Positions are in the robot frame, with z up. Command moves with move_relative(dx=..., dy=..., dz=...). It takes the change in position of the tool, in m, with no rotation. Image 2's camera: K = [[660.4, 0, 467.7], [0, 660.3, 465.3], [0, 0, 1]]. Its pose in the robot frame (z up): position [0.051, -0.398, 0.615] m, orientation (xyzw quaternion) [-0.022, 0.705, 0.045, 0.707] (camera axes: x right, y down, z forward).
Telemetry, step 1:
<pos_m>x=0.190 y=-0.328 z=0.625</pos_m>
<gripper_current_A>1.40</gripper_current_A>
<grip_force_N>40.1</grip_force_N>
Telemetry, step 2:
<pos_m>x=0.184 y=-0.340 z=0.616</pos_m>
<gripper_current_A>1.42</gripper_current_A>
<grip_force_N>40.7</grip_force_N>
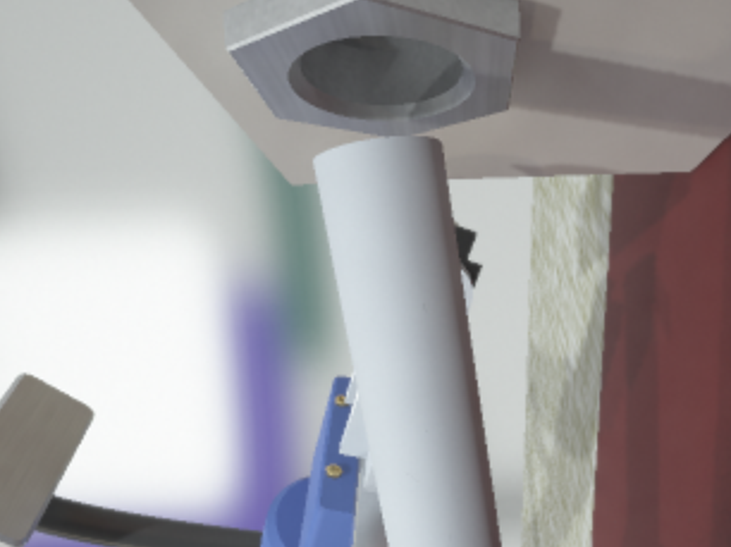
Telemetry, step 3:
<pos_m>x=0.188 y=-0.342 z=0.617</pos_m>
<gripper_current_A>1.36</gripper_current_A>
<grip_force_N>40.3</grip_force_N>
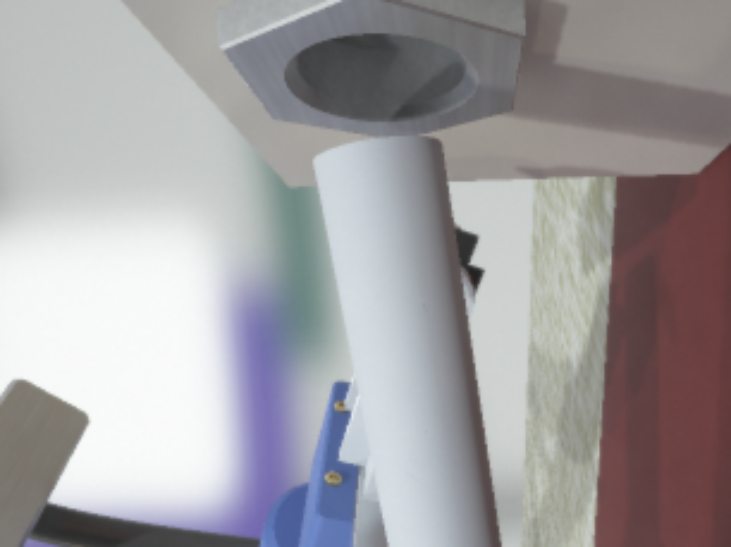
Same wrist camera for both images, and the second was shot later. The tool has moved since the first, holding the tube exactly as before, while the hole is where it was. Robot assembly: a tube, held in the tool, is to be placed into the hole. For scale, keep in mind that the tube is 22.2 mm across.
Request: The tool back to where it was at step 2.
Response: move_relative(dx=-0.004, dy=0.002, dz=-0.001)
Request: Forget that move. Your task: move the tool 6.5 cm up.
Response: move_relative(dx=0.000, dy=0.000, dz=0.065)
